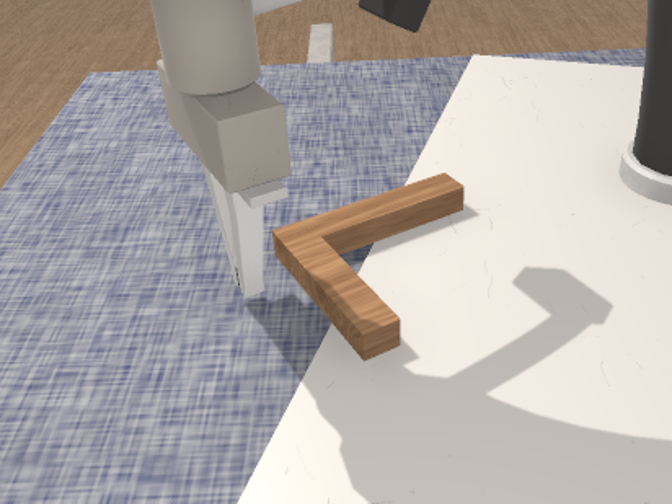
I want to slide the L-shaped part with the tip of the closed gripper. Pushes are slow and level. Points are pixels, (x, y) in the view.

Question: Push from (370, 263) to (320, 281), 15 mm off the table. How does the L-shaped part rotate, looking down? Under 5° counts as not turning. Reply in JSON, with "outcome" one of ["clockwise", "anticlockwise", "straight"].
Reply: {"outcome": "clockwise"}
